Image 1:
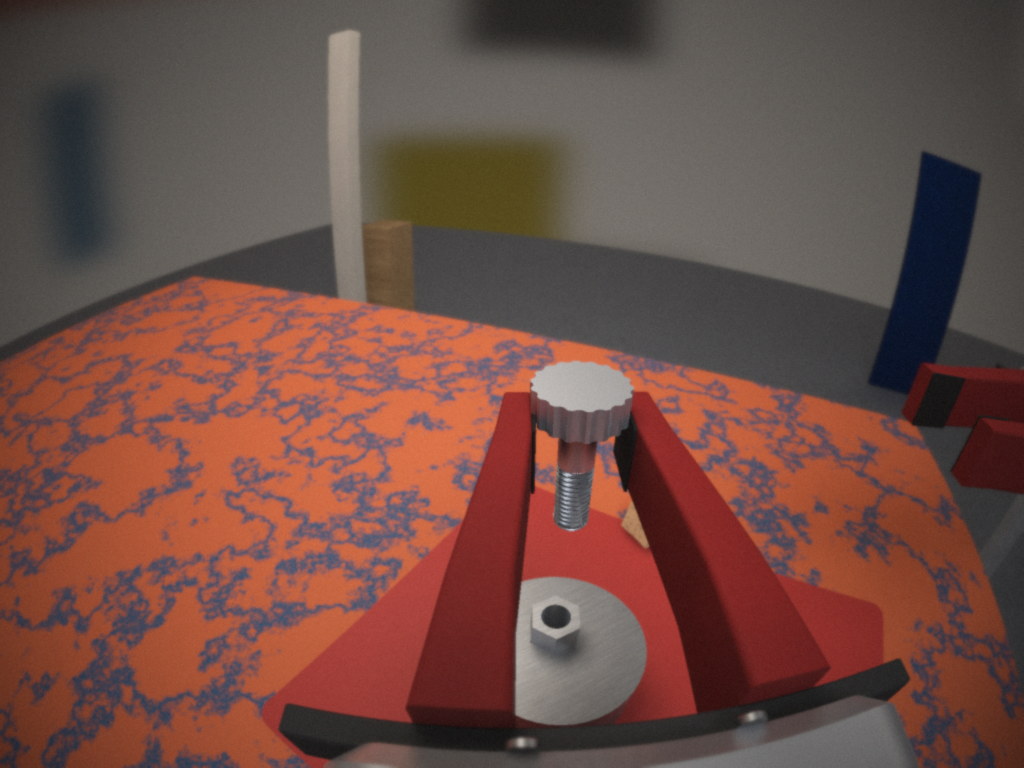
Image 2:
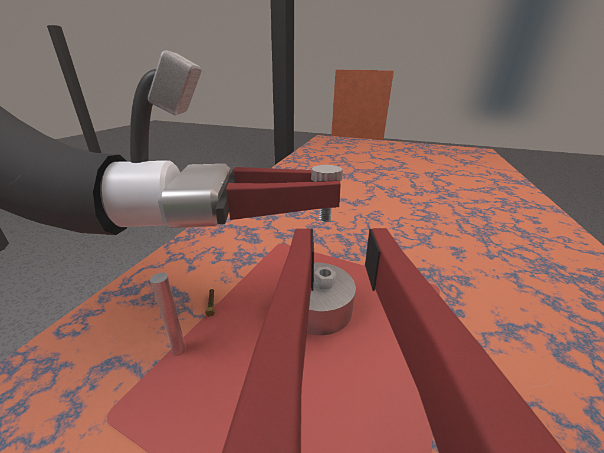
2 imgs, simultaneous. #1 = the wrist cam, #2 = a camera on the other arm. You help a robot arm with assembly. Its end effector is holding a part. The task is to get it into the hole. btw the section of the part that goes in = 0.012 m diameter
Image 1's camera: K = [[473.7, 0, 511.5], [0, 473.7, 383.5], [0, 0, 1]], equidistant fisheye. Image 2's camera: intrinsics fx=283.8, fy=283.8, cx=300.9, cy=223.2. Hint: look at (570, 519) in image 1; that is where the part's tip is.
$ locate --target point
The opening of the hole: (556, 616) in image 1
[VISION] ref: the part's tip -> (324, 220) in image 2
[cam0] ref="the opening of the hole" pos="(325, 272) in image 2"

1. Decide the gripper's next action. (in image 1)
Swing the part's top 2 deg right, pivoting on its tip. Move the part 0.8 mm right and 4.1 mm away from the camera. Then slide it straight in.
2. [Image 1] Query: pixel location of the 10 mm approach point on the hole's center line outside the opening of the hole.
(558, 603)
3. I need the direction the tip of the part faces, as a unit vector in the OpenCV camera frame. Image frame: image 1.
[0.01, 0.87, 0.48]
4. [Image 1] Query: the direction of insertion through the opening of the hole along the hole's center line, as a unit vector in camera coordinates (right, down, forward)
[-0.03, 0.88, 0.47]
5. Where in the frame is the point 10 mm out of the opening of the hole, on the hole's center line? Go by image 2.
(325, 265)
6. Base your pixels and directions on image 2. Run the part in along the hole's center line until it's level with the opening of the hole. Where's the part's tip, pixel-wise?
(321, 272)
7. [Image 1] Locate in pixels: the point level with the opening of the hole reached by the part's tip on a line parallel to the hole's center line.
(552, 623)
